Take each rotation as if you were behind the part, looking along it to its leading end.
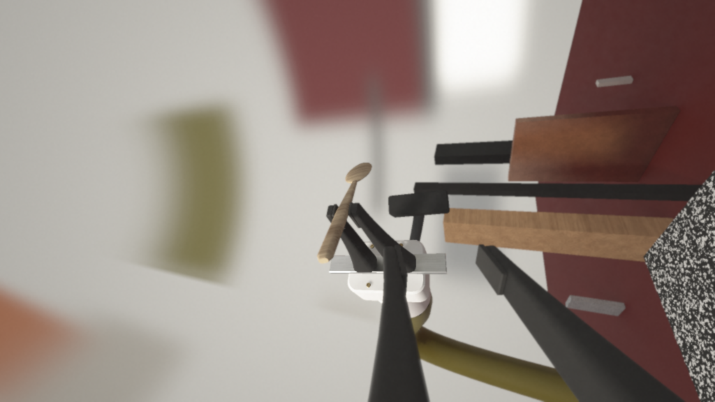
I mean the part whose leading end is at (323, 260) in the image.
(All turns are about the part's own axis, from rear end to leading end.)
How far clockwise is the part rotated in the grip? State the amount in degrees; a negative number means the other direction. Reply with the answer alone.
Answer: 8
